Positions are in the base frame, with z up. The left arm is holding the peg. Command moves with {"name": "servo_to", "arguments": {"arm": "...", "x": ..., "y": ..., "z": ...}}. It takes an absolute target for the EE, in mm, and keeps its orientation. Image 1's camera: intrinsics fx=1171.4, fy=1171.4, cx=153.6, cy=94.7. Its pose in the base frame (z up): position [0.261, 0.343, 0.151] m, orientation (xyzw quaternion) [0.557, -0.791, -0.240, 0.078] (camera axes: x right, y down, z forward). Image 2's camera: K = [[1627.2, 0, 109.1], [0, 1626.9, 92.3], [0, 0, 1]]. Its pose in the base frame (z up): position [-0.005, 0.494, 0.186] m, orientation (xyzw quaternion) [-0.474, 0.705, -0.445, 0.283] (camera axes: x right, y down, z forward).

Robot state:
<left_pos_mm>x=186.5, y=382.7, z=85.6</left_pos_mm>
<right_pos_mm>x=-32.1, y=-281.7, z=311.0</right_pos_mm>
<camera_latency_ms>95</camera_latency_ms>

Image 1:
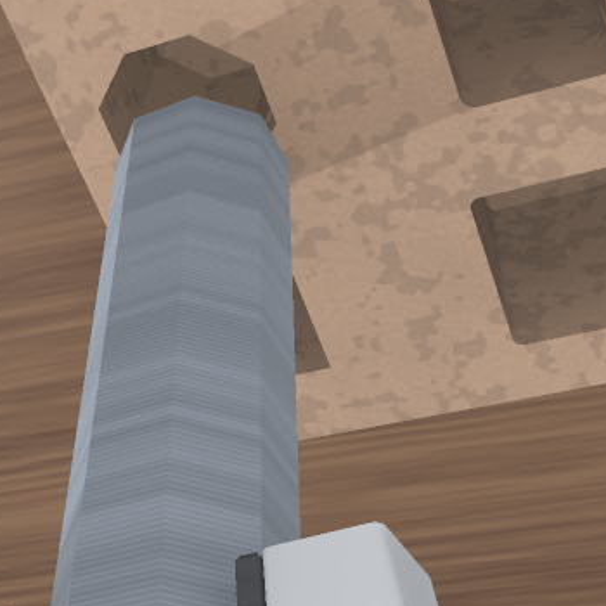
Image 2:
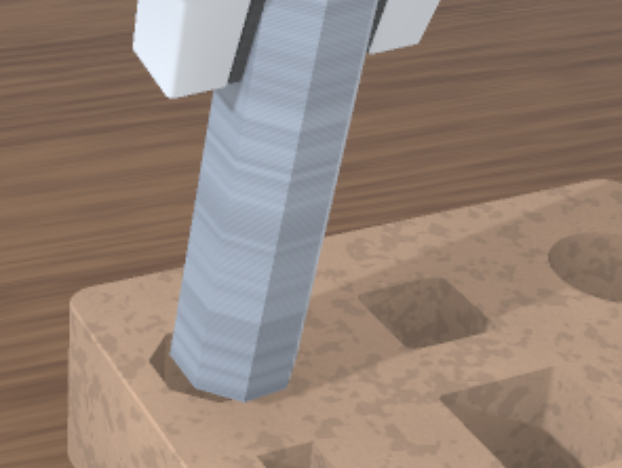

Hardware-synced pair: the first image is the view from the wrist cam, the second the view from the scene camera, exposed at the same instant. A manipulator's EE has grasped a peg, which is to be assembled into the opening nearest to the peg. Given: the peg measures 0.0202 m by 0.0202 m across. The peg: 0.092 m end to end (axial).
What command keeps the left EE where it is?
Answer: {"name": "servo_to", "arguments": {"arm": "left", "x": 186.5, "y": 382.7, "z": 85.6}}
